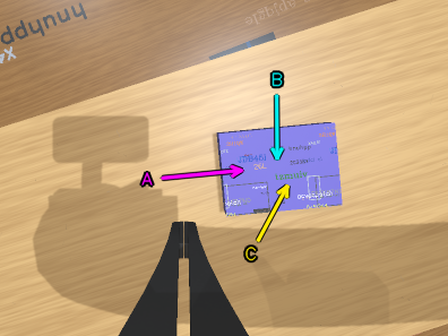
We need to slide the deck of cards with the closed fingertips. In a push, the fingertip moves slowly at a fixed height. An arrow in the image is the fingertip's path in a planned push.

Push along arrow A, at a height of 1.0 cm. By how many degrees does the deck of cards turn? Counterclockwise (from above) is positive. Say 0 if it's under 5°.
0
